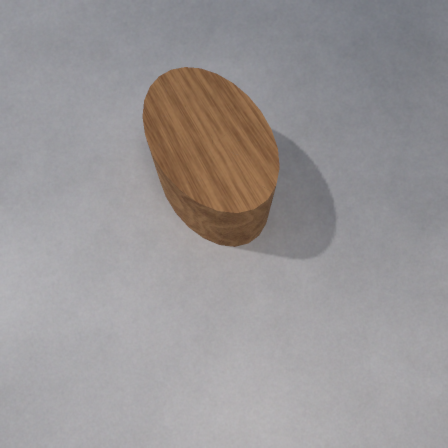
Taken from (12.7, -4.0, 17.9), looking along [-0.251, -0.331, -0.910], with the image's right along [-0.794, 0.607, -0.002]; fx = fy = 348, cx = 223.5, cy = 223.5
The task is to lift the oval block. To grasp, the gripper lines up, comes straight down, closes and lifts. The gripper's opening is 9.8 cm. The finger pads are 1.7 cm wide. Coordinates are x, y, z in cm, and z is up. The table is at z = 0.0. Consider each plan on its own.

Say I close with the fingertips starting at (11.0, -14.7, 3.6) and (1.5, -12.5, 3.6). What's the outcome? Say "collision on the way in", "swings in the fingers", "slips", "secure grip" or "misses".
secure grip

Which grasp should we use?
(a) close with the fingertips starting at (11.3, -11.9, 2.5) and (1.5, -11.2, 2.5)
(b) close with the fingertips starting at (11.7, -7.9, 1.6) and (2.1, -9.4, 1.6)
(a)

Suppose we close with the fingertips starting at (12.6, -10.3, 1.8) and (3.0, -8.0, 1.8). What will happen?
It slips out as the fingers close.

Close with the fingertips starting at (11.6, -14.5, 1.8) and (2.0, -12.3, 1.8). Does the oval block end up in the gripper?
Yes.

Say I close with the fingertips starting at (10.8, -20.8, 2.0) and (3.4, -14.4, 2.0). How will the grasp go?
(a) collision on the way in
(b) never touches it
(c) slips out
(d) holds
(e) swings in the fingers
a

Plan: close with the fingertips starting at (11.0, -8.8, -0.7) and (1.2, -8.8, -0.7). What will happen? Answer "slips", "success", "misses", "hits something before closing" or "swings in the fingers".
hits something before closing

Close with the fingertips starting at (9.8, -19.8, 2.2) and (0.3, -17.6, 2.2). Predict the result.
A finger catches its edge, and pushes it aside.

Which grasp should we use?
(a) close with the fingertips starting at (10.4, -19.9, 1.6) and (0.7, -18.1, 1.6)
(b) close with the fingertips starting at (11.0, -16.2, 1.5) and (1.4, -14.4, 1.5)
(b)

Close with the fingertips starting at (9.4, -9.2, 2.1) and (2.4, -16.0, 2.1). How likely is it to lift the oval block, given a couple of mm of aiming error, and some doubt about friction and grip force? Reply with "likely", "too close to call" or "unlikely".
too close to call
